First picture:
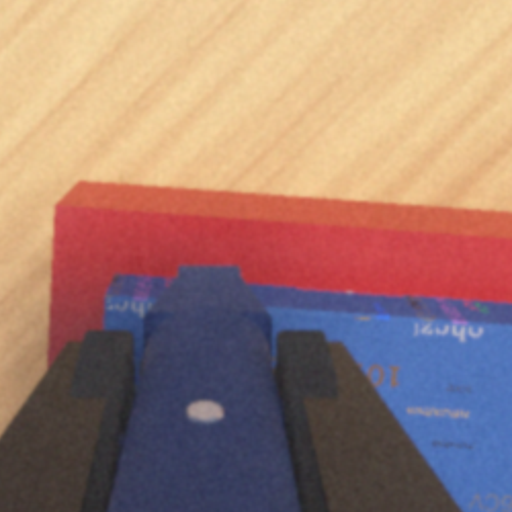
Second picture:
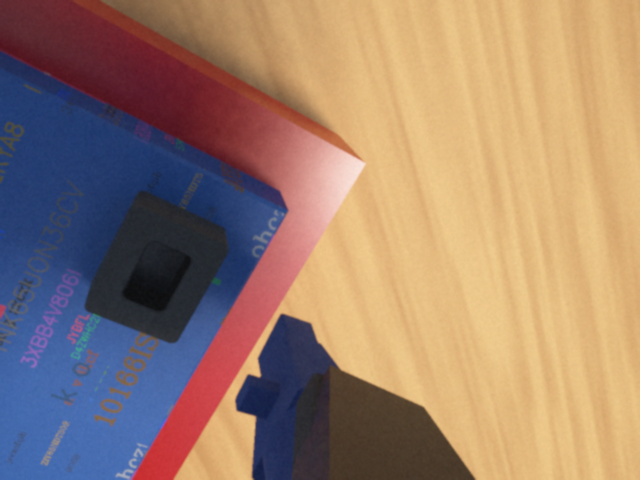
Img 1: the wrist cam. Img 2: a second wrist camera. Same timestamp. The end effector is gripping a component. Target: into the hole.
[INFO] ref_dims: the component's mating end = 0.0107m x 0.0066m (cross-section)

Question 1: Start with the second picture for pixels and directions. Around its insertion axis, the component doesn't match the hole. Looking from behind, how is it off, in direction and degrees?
Counter-clockwise by 4°
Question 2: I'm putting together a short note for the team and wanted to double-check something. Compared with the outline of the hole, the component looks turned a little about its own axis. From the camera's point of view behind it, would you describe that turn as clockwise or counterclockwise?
Counterclockwise
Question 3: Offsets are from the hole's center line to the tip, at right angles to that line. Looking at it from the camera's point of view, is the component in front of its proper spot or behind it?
behind
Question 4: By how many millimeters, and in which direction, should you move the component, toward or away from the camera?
14 mm toward the camera
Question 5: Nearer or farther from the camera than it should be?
farther
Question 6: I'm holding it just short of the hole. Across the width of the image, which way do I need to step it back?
To the left.
